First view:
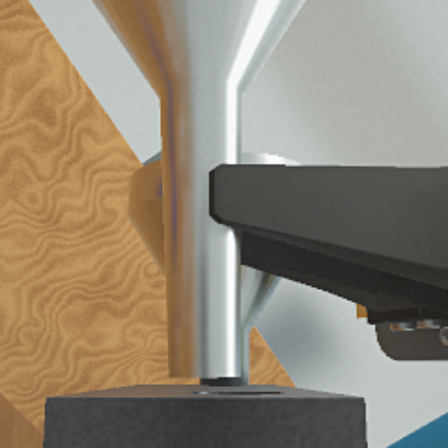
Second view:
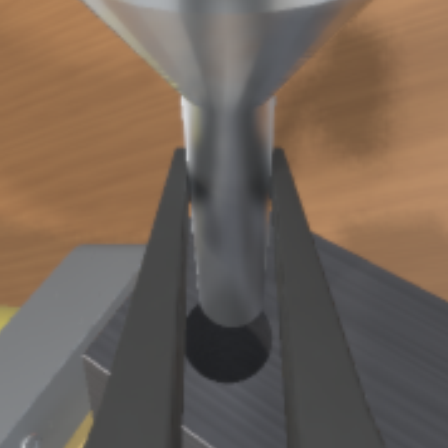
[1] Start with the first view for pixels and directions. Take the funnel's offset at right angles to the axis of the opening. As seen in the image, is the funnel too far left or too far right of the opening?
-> Too far left
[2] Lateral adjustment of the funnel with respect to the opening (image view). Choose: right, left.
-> Right
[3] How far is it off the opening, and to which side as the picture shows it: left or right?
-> 5.3 mm to the left
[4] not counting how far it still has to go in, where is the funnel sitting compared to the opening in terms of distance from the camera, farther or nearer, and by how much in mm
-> nearer, 2.4 mm
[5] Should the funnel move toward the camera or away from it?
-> away
